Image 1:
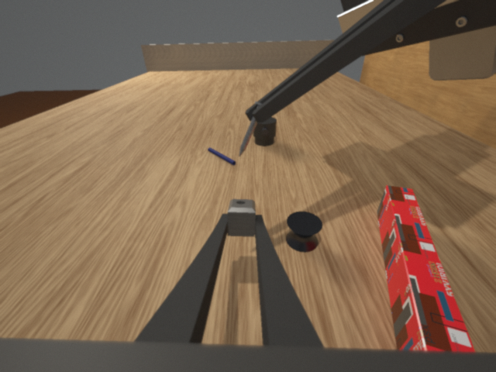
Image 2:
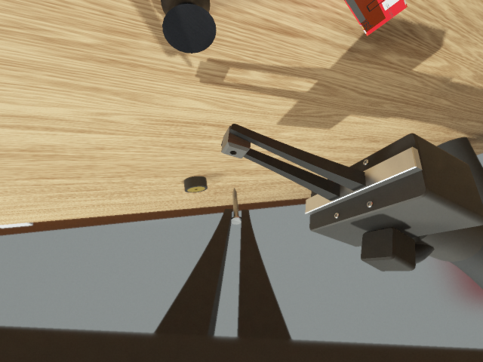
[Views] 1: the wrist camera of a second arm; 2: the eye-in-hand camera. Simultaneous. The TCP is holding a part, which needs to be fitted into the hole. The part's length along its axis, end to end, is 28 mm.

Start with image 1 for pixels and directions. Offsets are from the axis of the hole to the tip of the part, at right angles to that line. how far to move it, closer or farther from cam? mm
farther, 3.7 mm
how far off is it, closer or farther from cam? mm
closer, 3.7 mm
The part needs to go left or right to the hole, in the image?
Right
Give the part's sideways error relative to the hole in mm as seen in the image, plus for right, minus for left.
-1.3 mm
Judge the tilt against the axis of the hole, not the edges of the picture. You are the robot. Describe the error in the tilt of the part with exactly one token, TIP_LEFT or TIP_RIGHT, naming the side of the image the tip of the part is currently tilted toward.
TIP_LEFT
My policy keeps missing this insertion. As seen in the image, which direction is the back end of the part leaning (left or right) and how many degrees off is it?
Right, 22 degrees
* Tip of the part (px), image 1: (239, 156)
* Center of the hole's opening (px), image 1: (240, 202)
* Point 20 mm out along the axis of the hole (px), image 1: (241, 167)
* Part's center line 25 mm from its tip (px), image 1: (259, 109)
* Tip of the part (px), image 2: (234, 187)
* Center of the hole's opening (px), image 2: (233, 152)
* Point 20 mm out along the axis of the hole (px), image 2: (230, 177)
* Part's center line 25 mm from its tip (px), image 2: (236, 217)
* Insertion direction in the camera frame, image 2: [0.07, -0.89, 0.44]
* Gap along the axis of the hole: 2.65 cm
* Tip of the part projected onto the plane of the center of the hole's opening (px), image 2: (237, 155)
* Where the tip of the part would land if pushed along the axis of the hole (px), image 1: (238, 204)
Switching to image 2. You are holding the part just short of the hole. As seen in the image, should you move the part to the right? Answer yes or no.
No
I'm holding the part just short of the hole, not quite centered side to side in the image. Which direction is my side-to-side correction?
Leftward.
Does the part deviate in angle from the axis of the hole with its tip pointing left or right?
Left
